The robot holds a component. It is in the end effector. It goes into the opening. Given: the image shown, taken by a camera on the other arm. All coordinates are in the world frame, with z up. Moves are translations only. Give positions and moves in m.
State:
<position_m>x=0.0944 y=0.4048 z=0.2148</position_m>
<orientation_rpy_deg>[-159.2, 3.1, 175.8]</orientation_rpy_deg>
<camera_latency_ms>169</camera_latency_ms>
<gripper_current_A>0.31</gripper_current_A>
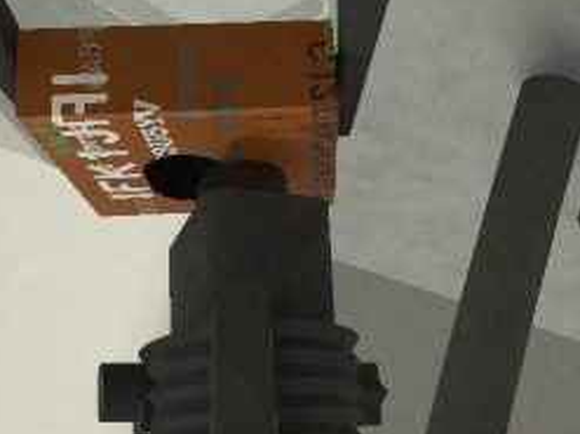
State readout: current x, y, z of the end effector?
x=0.0944 y=0.4048 z=0.2148
